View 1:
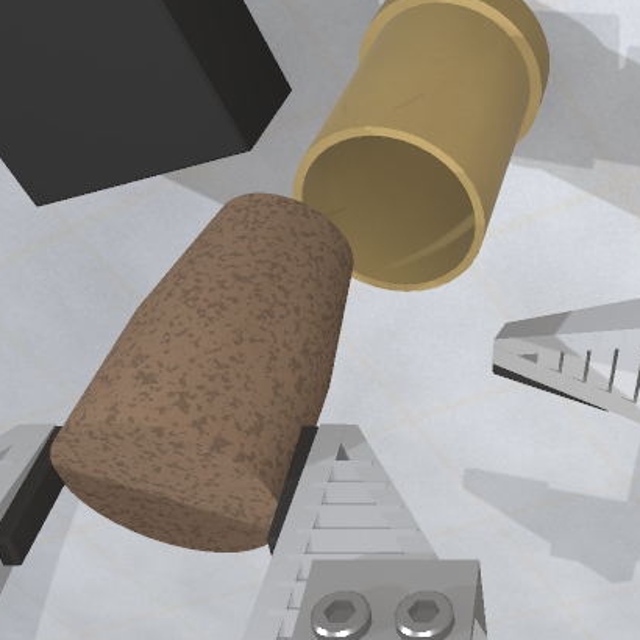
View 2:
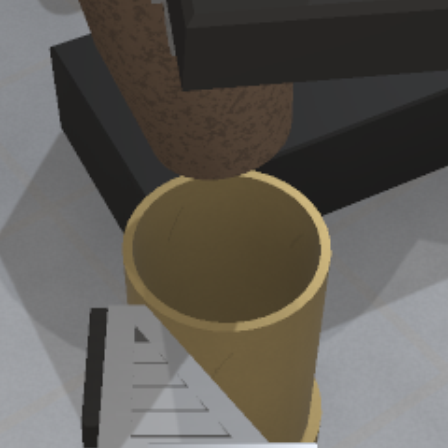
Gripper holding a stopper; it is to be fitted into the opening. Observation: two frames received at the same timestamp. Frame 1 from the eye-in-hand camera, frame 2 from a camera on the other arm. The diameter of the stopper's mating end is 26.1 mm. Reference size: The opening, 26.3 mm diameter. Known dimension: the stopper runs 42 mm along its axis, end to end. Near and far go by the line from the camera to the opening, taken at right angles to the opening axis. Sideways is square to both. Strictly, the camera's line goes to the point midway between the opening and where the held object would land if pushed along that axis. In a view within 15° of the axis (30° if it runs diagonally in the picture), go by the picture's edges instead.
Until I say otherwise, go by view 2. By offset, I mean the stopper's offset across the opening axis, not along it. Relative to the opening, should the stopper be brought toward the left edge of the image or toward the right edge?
It should be brought toward the right edge.

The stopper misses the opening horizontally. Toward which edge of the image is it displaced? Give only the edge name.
left

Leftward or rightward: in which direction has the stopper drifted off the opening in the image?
Leftward

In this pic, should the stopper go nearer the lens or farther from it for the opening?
Nearer

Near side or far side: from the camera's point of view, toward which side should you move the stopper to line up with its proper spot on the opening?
Near side

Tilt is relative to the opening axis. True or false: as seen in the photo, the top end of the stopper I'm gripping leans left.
True
